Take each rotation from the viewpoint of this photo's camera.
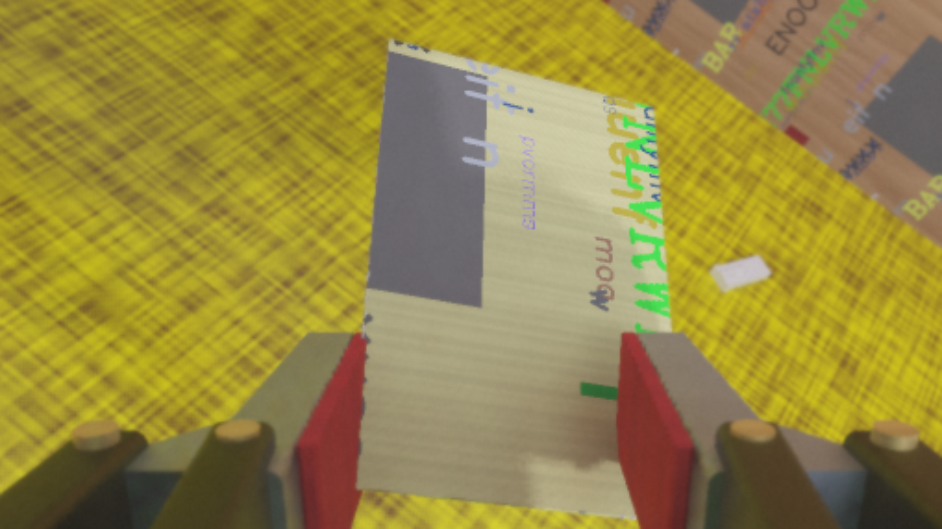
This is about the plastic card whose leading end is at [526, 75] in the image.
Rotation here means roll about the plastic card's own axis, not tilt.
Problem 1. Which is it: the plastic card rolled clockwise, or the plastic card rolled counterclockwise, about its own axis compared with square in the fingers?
clockwise

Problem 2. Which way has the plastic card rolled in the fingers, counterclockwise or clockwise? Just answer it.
clockwise
